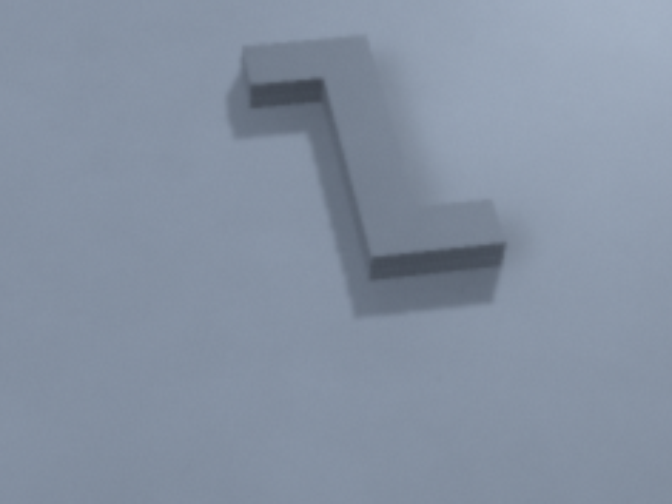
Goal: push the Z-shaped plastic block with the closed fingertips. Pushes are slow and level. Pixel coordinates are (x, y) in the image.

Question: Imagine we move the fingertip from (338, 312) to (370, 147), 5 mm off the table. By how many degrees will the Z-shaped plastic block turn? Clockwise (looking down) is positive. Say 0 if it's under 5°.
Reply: -12
